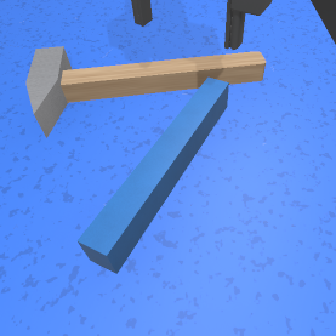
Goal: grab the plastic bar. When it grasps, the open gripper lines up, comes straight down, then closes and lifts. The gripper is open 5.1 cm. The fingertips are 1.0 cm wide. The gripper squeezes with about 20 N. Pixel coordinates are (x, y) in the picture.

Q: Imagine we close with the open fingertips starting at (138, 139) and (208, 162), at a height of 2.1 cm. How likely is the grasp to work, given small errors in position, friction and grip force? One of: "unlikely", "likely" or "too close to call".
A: likely
